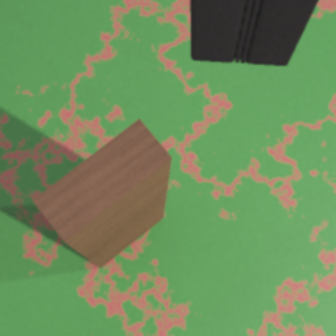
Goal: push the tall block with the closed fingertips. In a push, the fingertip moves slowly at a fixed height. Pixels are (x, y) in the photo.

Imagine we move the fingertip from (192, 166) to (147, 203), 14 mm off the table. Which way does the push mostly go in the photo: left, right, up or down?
left

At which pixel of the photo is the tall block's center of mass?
(115, 211)

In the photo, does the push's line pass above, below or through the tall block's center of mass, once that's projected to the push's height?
Through it

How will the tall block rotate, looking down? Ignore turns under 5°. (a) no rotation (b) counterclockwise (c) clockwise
a
